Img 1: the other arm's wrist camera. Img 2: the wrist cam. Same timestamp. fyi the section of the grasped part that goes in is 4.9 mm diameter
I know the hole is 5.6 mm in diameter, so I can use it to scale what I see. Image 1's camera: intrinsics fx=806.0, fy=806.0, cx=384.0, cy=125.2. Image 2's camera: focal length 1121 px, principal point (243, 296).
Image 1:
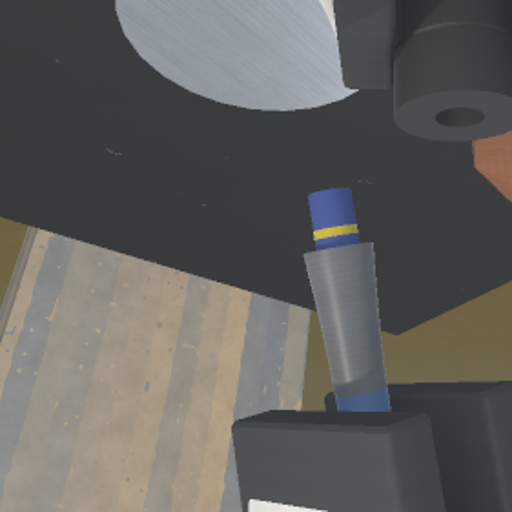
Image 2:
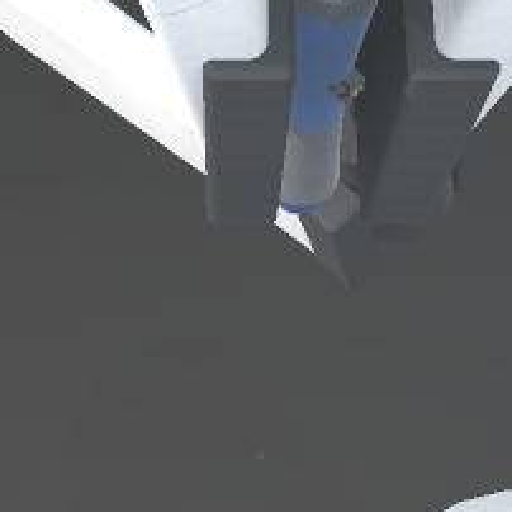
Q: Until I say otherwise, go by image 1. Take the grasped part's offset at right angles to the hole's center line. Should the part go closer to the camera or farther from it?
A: Closer

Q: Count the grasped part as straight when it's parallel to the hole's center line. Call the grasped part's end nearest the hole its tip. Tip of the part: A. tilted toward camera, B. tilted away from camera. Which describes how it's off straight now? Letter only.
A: A

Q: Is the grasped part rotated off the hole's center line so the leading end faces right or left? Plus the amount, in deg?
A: left, 9.7°
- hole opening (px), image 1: (459, 117)
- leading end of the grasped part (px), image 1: (329, 191)
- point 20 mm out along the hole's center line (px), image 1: (466, 299)
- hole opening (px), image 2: (373, 109)
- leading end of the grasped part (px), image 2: (297, 194)
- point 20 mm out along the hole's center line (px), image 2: (345, 14)
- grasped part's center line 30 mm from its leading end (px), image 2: (320, 58)
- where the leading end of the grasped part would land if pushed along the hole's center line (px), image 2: (309, 219)
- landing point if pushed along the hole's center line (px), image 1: (330, 133)
